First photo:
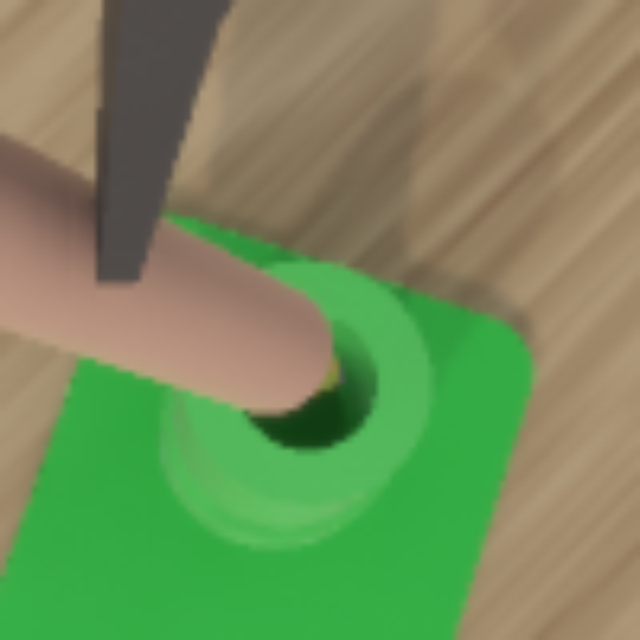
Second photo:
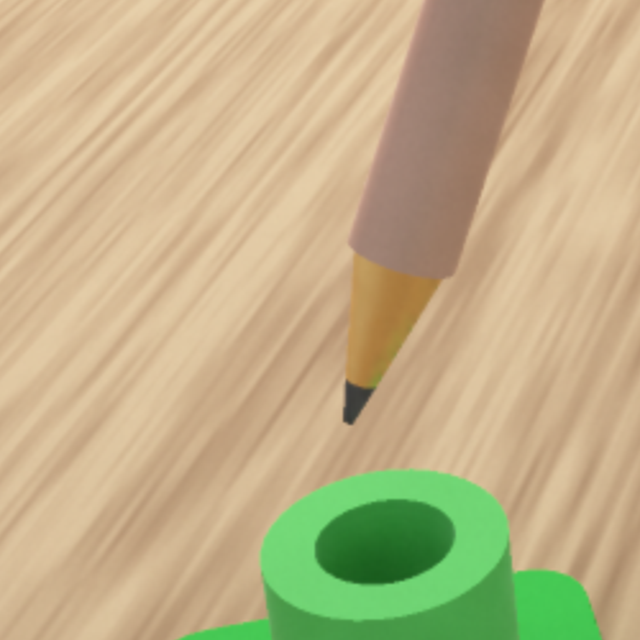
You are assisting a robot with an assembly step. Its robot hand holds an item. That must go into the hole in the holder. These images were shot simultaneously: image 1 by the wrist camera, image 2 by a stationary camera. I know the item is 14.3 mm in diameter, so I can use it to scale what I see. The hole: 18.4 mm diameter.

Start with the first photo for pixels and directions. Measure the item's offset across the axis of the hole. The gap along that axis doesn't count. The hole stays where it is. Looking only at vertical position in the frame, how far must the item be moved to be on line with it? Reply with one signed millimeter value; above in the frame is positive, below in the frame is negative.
+2.7 mm
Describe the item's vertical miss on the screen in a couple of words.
Too far down
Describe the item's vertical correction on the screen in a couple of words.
Move it up
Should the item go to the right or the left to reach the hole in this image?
The left
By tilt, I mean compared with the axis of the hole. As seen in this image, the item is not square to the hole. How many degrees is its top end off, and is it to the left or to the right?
26 degrees, to the left
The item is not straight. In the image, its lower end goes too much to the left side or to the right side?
right
